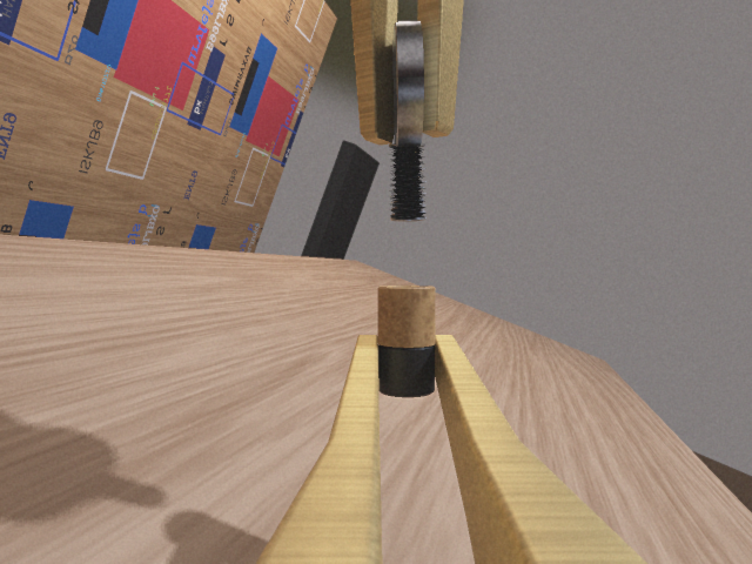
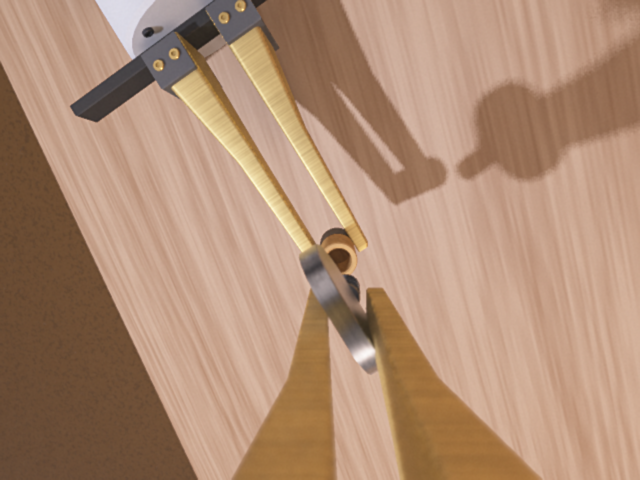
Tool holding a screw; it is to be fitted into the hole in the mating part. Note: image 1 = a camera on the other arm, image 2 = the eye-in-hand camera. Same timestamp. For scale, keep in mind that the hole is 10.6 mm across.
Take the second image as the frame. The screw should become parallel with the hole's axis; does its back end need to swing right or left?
right

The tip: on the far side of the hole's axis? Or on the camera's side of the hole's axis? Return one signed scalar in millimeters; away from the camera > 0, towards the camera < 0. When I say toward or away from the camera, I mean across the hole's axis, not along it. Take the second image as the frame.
+4.7

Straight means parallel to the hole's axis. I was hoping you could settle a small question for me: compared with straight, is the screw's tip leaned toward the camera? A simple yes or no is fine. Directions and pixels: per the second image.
No
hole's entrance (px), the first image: (406, 286)
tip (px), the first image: (408, 219)
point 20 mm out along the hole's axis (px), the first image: (406, 209)
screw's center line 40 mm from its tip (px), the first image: (405, 61)
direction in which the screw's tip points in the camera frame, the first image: [0.03, 0.98, 0.20]
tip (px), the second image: (346, 286)
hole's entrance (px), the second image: (338, 261)
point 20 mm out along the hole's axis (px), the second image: (341, 277)
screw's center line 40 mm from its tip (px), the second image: (344, 313)
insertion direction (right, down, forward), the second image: [0.00, -0.25, 0.97]
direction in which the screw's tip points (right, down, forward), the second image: [0.07, -0.08, 0.99]
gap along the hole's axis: 17.6 mm
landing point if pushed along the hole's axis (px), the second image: (344, 271)
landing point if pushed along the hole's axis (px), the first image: (407, 285)

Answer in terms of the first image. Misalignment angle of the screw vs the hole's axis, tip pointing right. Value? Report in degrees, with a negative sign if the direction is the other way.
+1

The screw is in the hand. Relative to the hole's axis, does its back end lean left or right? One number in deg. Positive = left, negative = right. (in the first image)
+1
